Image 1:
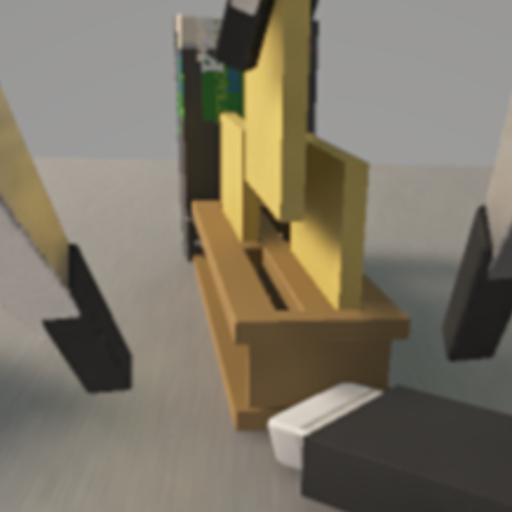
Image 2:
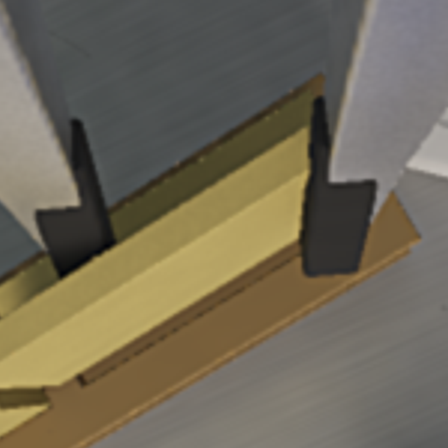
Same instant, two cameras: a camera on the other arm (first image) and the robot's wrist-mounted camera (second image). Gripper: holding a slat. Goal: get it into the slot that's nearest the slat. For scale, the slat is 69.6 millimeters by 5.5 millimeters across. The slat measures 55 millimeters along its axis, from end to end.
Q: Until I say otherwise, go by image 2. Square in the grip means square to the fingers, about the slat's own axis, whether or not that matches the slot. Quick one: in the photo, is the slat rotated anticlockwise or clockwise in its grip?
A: It's rotated anticlockwise in its grip.
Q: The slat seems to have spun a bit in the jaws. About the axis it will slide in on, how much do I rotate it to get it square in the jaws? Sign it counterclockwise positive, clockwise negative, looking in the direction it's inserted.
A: -26°
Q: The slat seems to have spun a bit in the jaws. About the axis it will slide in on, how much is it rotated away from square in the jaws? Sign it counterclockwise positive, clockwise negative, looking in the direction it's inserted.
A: 26°
